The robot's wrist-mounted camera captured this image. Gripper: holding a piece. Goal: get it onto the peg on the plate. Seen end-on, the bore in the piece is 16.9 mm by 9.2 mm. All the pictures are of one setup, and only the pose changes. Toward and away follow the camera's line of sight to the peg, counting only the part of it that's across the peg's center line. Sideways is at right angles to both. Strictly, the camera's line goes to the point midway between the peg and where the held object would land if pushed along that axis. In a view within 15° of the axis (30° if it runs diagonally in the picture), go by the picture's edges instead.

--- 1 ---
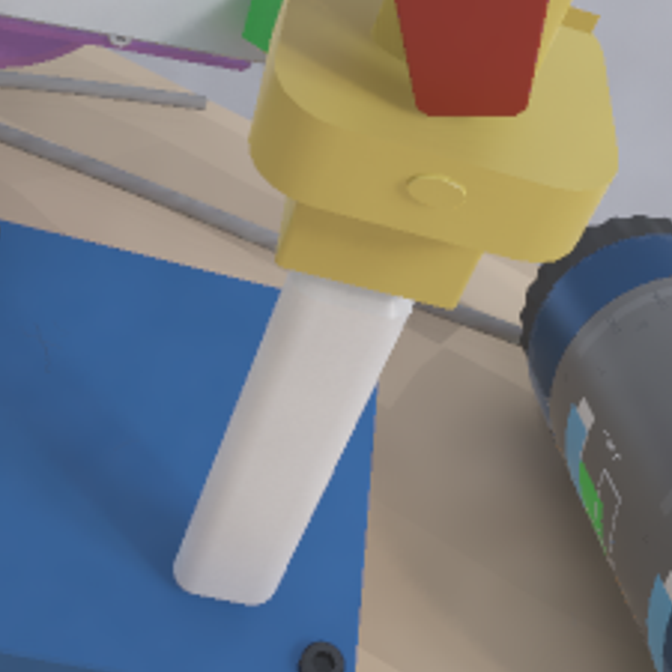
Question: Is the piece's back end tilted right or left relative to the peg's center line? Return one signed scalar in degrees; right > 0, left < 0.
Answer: 0
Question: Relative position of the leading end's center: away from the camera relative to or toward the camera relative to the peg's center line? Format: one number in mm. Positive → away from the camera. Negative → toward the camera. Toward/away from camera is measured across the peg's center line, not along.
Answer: 0.0
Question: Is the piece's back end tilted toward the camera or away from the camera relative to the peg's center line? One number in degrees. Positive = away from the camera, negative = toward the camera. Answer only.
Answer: 0
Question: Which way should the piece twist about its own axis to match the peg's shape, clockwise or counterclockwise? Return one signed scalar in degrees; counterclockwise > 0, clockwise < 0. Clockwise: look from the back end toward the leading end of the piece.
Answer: 0
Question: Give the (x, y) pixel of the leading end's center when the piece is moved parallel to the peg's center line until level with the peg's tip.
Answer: (357, 273)

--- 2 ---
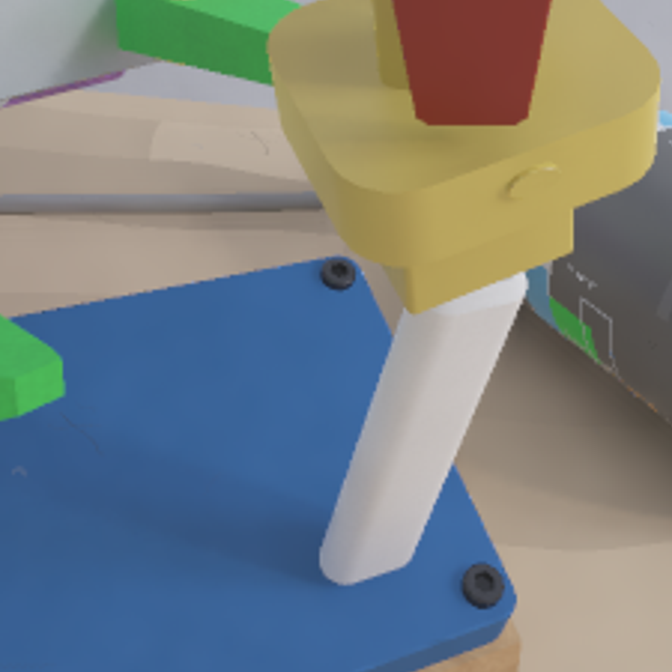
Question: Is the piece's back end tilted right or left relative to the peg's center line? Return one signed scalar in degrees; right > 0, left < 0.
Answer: -16
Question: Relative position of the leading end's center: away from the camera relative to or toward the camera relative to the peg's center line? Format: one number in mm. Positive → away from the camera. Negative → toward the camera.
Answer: -2.2
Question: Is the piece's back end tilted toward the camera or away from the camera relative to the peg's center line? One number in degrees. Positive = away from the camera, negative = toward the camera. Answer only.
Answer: -5
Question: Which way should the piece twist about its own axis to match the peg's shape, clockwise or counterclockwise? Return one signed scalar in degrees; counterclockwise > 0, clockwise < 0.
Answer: 0
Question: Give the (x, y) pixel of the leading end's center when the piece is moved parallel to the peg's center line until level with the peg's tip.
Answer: (456, 280)

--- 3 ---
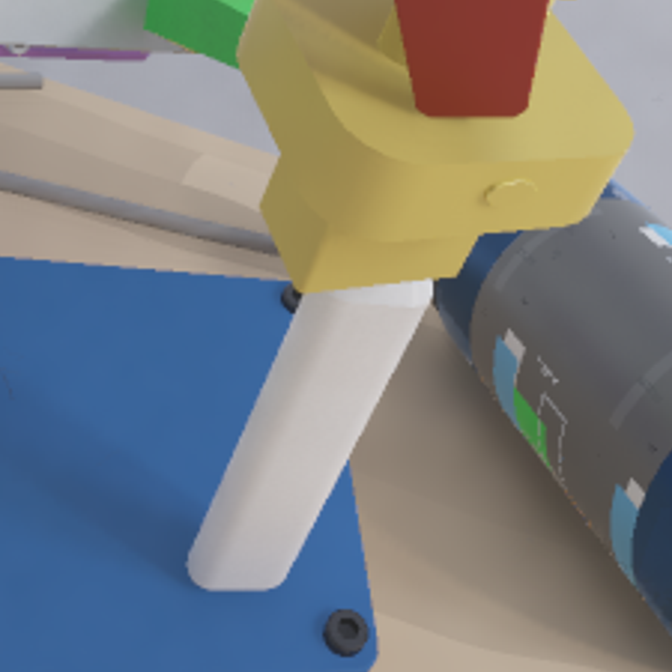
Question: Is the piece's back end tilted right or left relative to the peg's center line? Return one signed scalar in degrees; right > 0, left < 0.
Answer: 1
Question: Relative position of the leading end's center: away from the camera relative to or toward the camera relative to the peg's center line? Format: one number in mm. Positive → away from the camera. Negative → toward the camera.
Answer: -4.6
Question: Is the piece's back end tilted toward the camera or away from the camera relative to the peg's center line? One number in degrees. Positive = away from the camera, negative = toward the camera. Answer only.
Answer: 1
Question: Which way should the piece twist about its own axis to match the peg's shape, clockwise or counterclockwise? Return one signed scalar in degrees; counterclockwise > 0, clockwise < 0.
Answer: -14
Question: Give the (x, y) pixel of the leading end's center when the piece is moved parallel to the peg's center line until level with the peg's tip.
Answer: (340, 279)

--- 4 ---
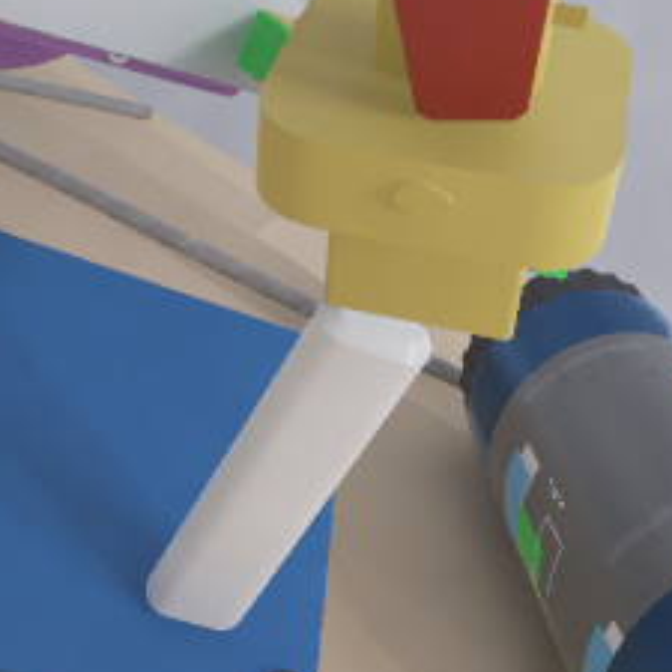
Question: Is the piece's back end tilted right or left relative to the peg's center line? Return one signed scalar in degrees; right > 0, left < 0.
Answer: -20
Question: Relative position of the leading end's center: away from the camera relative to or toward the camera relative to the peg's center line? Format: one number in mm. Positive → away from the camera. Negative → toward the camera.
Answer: -5.4
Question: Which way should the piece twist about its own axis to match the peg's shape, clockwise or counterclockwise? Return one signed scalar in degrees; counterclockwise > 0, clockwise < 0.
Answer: 10
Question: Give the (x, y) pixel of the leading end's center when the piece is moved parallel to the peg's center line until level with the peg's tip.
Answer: (378, 354)

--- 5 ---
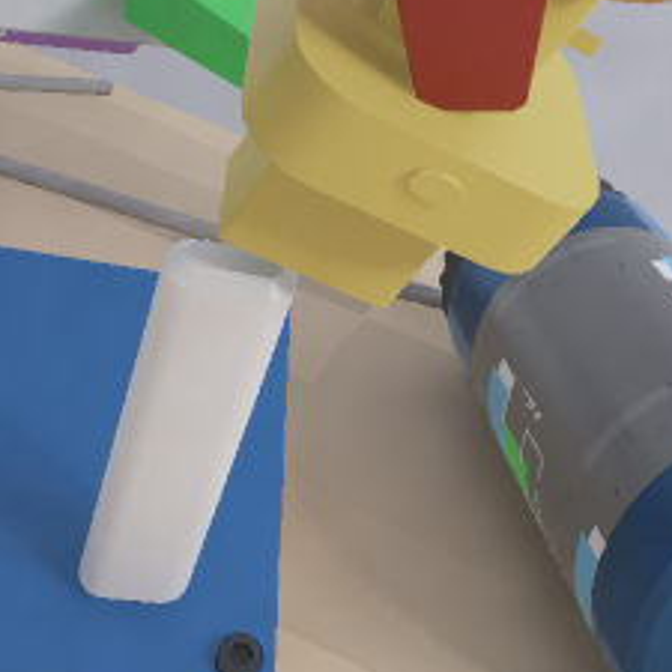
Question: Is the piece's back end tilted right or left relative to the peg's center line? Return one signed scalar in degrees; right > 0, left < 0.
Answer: 16
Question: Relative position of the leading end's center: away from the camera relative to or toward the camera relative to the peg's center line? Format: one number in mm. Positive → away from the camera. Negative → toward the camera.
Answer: 2.0
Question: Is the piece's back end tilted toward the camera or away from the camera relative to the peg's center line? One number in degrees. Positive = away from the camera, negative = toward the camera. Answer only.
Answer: 5
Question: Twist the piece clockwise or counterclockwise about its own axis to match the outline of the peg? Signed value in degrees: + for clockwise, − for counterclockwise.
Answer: -2
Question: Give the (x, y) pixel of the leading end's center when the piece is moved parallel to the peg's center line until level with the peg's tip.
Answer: (294, 264)
